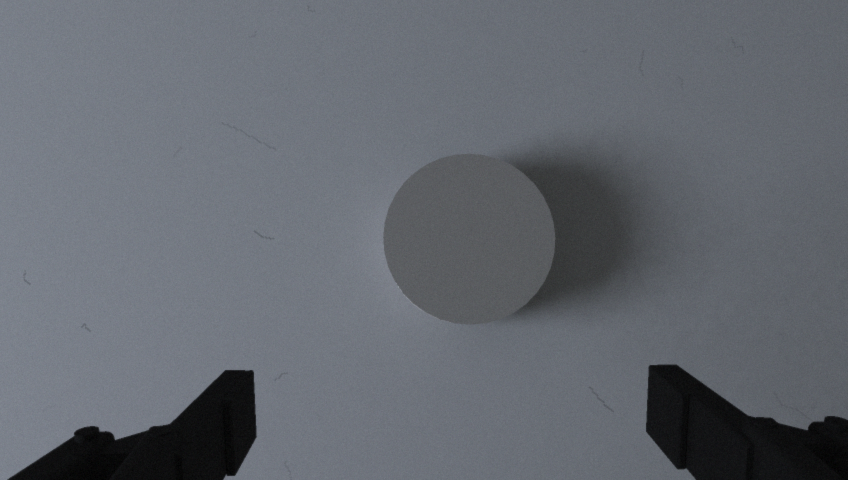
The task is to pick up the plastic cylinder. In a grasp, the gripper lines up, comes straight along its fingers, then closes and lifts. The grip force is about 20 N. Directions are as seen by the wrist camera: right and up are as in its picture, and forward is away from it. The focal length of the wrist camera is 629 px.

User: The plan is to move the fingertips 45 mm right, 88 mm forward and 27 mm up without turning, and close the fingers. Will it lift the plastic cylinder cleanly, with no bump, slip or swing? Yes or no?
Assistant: No

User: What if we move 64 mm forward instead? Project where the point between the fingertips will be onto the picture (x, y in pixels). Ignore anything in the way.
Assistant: (444, 357)

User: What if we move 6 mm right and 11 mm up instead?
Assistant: (472, 359)
